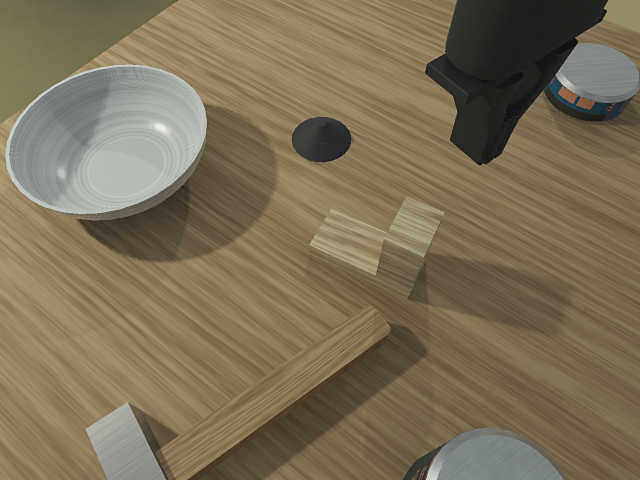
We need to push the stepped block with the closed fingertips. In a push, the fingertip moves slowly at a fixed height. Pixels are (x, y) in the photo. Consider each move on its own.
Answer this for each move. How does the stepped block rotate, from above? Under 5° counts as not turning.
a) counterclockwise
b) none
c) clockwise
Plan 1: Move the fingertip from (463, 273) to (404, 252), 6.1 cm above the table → c
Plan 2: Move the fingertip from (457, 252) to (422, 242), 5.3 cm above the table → b
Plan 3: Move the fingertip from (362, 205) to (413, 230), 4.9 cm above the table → c
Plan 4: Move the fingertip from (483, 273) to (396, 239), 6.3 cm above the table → c
